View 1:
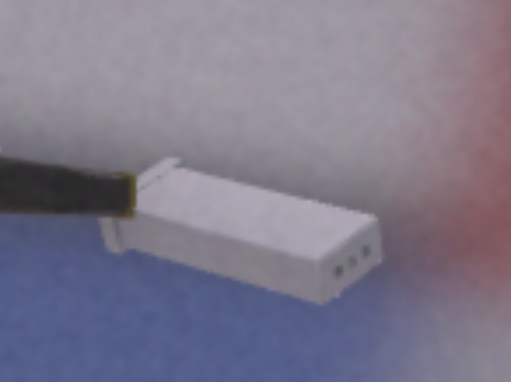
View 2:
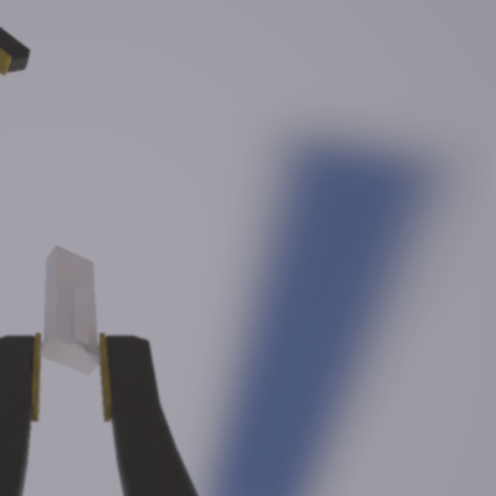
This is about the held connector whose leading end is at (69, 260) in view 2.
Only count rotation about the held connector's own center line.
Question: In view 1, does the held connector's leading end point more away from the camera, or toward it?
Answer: toward

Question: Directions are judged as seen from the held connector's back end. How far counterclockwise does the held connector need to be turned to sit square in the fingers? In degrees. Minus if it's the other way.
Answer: 29

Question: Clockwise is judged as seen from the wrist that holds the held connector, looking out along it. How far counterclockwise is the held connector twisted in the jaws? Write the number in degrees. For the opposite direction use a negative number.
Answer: -29
